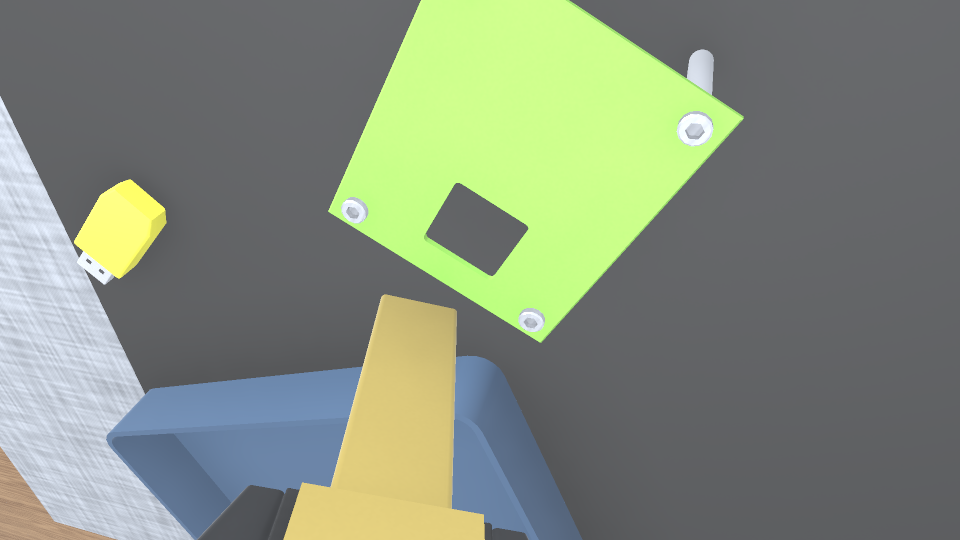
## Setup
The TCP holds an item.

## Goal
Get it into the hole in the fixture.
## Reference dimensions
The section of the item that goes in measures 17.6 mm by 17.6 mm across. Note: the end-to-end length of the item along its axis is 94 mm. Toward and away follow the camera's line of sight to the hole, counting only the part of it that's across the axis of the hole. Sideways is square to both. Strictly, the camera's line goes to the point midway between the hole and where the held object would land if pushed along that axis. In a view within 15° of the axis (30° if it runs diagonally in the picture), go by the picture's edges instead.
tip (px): (412, 334)
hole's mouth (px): (474, 233)
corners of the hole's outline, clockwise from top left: (456, 180), (530, 227), (490, 281), (422, 238)
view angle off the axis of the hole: 37°
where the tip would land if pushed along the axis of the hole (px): (423, 315)
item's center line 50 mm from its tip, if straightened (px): (307, 519)

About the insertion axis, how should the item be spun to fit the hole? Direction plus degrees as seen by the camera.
CW 16°

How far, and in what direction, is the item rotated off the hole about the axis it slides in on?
16 degrees counterclockwise

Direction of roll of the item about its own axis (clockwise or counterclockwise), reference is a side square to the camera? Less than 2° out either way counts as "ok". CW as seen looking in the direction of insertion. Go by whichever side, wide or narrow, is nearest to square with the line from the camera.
clockwise

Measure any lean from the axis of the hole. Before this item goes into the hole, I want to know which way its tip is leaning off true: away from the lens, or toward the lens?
Away from the lens

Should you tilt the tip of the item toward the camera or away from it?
toward

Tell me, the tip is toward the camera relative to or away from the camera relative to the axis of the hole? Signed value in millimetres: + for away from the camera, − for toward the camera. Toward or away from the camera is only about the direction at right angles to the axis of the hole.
29

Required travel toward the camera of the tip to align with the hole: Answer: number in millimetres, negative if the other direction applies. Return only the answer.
29

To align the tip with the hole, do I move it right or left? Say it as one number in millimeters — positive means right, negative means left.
1

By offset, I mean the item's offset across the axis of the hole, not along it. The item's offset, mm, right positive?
-1 mm
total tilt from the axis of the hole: 22°
